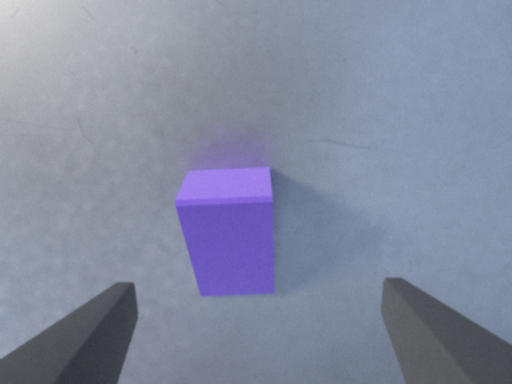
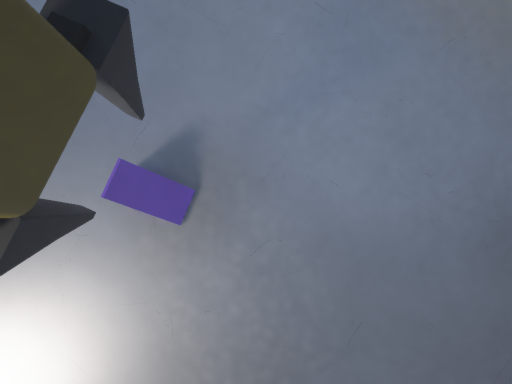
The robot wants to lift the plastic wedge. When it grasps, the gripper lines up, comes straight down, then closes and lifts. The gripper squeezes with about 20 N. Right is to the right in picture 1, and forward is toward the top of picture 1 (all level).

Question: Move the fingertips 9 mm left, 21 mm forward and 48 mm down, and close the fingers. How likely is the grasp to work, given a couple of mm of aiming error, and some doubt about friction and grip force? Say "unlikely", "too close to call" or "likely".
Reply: too close to call

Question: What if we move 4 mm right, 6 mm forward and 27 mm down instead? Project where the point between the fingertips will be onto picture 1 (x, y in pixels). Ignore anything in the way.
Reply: [272, 231]

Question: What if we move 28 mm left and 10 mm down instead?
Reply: [154, 276]

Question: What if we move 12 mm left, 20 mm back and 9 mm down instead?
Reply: [216, 339]

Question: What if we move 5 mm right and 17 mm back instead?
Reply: [277, 352]
